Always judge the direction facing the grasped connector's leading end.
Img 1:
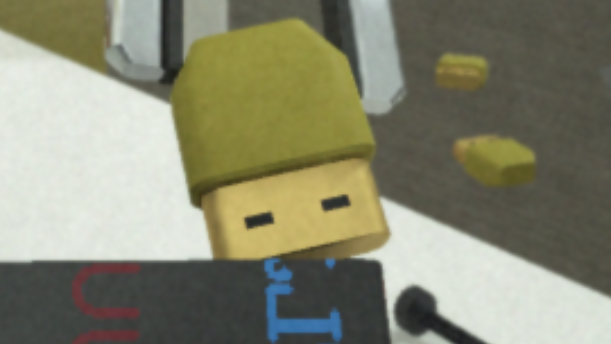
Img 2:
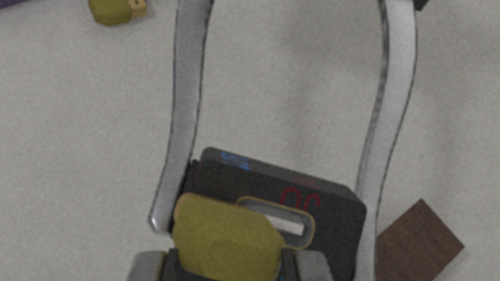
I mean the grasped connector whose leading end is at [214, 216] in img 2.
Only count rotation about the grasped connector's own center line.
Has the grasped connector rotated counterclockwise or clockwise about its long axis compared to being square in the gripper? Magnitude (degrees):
Counterclockwise, 18°

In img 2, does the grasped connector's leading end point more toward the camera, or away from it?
Away
